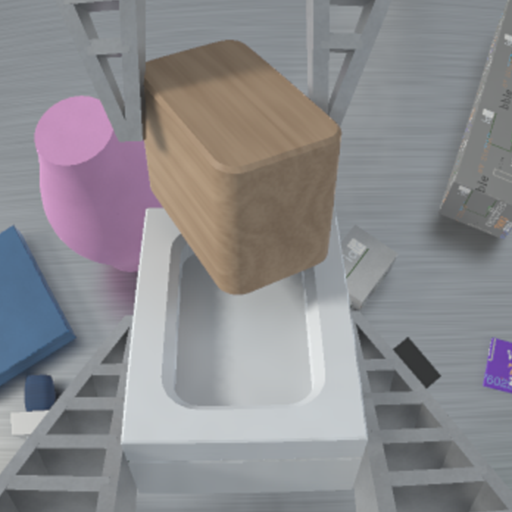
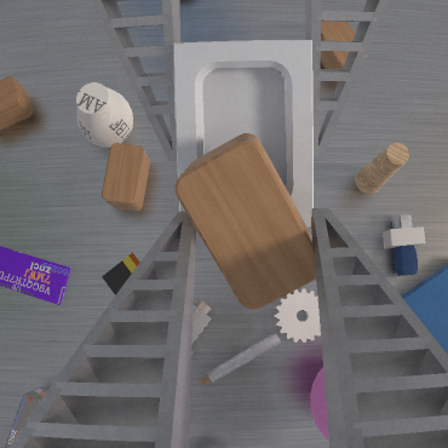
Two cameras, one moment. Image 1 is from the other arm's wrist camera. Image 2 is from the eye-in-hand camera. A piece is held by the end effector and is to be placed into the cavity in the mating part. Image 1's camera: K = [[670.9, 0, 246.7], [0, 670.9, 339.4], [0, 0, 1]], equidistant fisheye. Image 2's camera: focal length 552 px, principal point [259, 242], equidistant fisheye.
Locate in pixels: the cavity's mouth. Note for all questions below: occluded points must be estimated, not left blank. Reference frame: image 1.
[242, 306]

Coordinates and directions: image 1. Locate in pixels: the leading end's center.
[234, 217]

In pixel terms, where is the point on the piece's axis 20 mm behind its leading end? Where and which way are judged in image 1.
[232, 145]

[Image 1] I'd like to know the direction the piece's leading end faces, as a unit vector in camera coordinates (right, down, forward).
[0.00, 0.60, 0.80]

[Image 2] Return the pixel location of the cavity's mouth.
[244, 135]

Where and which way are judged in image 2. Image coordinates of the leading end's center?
[250, 204]

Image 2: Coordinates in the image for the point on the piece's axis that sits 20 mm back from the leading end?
[250, 218]

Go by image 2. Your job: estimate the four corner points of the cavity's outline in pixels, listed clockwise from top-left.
[200, 68], [285, 66], [287, 202], [205, 204]

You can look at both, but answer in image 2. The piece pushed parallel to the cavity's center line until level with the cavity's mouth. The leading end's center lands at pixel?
[250, 202]

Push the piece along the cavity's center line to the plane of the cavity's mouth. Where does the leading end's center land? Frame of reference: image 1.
[235, 231]

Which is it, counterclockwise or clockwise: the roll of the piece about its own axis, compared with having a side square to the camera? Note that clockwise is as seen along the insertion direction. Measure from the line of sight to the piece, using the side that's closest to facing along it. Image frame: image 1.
counterclockwise

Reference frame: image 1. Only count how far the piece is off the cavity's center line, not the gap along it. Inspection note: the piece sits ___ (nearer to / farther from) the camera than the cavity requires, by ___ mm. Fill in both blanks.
Farther from, 22.0 mm

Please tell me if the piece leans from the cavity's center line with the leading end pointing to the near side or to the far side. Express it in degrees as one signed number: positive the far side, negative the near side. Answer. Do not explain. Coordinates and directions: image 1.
0.0

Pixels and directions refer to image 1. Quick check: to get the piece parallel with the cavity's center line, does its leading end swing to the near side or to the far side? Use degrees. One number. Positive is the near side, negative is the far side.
0.0

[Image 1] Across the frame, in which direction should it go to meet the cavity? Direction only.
right

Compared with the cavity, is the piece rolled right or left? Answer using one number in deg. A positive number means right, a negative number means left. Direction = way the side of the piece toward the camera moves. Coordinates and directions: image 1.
27.6

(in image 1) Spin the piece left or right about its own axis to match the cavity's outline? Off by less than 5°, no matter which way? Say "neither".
left

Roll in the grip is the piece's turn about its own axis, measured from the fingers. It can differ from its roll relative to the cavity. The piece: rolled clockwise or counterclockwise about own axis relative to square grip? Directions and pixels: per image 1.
counterclockwise
